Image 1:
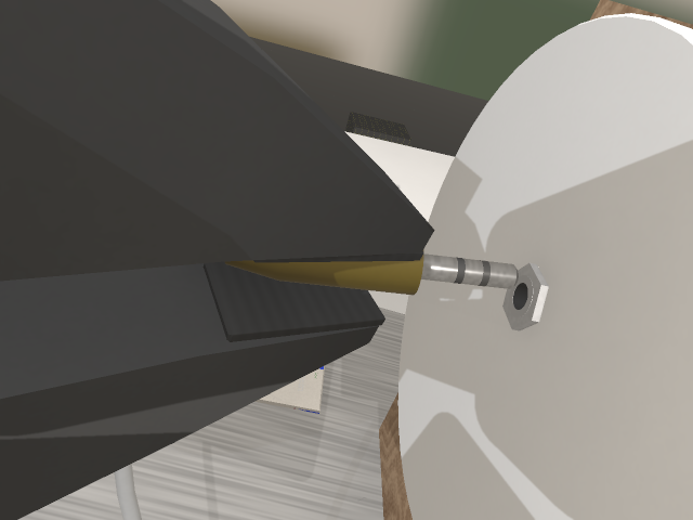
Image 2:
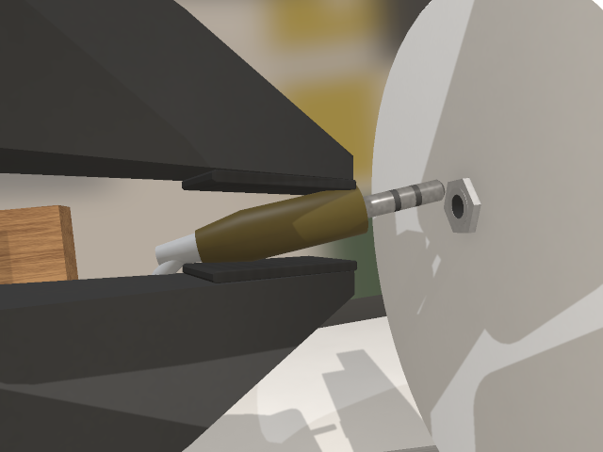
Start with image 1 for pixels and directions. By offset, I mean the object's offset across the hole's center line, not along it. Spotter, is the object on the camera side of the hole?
Yes
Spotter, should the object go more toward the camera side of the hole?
No
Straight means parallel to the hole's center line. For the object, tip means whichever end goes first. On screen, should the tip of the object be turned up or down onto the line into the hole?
down
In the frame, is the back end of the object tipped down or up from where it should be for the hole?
down
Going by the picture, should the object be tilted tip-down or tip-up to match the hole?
tip-down
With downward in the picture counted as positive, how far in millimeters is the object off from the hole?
-2.5 mm
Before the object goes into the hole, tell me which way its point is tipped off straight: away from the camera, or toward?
Toward
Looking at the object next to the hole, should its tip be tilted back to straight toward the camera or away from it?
Its tip should be tilted back away from the camera.
